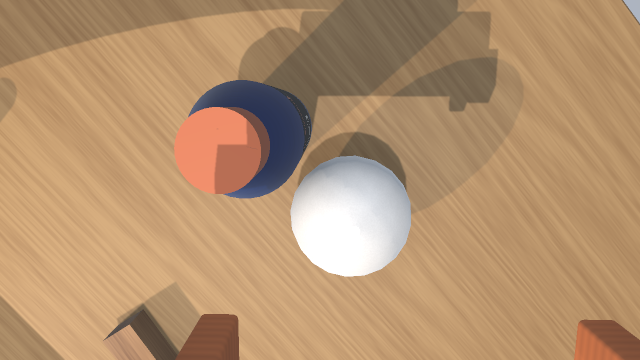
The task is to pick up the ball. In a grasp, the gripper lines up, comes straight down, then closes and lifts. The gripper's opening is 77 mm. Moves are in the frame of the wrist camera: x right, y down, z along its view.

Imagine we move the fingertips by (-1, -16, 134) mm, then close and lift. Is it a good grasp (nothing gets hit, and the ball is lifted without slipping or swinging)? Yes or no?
No

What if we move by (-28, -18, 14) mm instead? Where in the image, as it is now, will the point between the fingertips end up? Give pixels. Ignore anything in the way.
(286, 259)

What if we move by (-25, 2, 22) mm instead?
(299, 324)

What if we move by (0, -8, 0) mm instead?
(405, 309)

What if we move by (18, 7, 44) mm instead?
(436, 317)
